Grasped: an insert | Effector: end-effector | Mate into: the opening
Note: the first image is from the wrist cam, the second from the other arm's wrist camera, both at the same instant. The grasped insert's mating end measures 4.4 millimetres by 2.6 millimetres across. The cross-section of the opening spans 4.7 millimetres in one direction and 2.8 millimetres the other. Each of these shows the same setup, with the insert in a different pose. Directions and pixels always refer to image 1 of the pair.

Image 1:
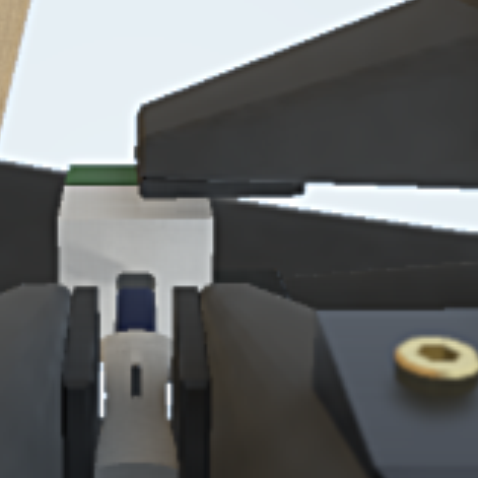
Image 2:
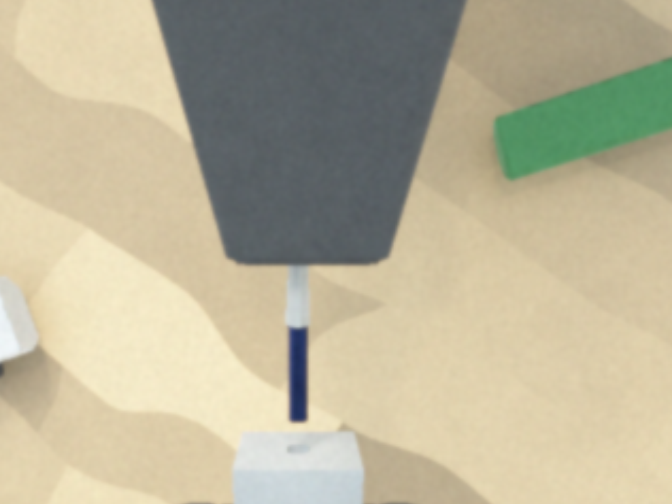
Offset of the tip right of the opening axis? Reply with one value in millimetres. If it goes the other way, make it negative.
0.0
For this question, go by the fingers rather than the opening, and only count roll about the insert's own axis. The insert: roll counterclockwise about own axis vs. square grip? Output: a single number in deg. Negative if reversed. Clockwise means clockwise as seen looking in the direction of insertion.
0
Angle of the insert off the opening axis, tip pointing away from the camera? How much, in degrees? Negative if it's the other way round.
0
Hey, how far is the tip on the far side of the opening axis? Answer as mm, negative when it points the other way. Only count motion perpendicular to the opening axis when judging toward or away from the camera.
0.0
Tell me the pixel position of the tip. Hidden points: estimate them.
[135, 297]
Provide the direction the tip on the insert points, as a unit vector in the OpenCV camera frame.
[0.00, -0.33, 0.94]

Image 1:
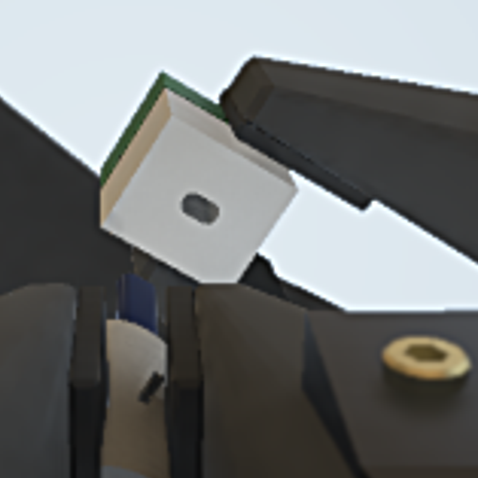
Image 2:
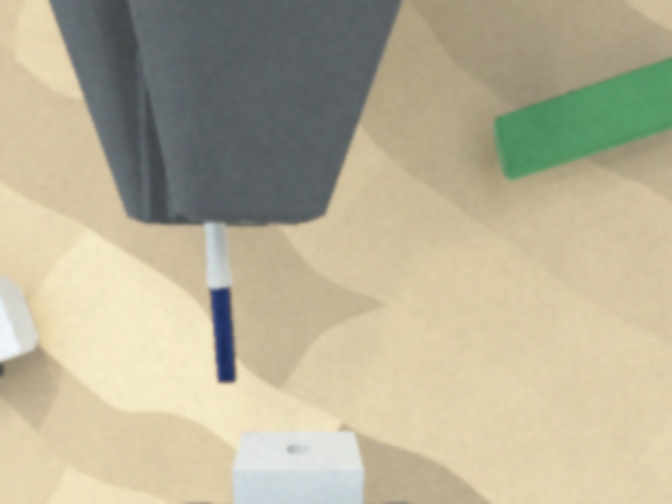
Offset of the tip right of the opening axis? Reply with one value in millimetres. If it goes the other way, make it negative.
-8.4
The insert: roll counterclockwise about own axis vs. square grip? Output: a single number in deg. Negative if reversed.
-30
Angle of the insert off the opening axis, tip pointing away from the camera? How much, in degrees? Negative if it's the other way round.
-2
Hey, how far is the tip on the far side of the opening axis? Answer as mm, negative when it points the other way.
4.9
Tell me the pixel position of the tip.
[136, 287]
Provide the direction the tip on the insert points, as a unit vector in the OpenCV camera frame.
[0.00, -0.39, 0.92]

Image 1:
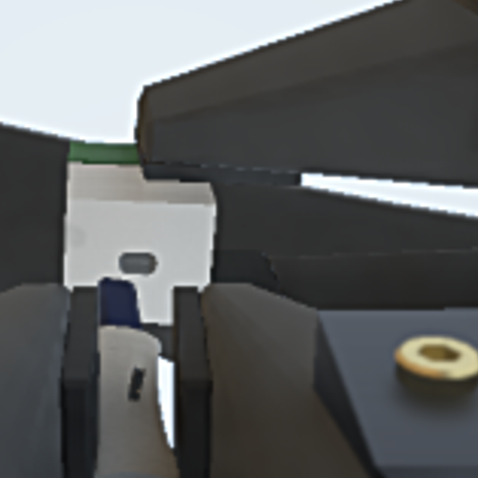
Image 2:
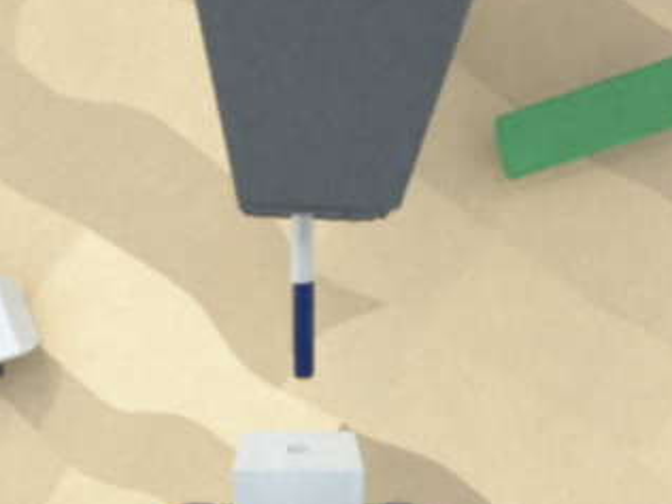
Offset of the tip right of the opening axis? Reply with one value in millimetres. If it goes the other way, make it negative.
-2.7
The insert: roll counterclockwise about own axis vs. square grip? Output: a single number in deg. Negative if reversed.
-11
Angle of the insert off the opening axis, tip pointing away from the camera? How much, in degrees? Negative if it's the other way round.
-1
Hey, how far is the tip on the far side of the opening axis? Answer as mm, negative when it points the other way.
-1.1
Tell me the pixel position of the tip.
[115, 288]
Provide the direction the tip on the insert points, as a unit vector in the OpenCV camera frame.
[-0.07, -0.39, 0.92]

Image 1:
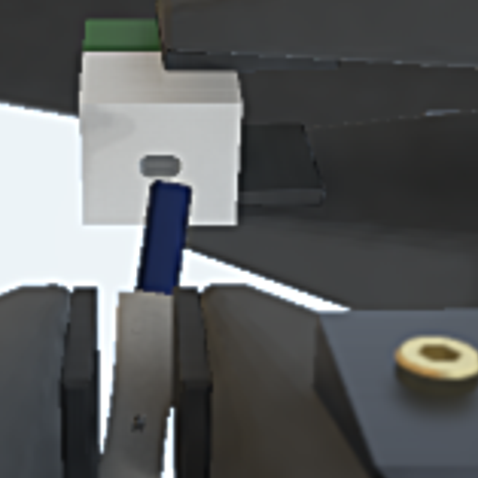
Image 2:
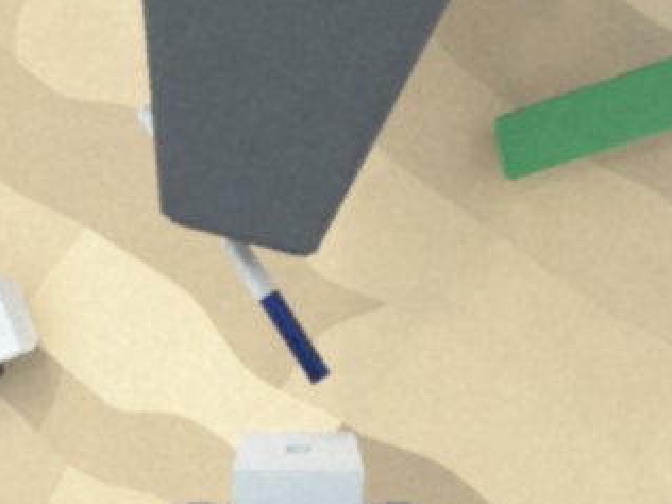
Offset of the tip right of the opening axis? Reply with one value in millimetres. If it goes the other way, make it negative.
1.1
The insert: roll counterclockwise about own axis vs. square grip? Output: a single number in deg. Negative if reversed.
-5
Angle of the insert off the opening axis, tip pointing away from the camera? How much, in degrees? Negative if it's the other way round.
-33
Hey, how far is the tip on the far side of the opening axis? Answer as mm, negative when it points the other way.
-2.9
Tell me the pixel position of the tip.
[171, 187]
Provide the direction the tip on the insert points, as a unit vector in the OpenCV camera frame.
[0.14, -0.91, 0.39]
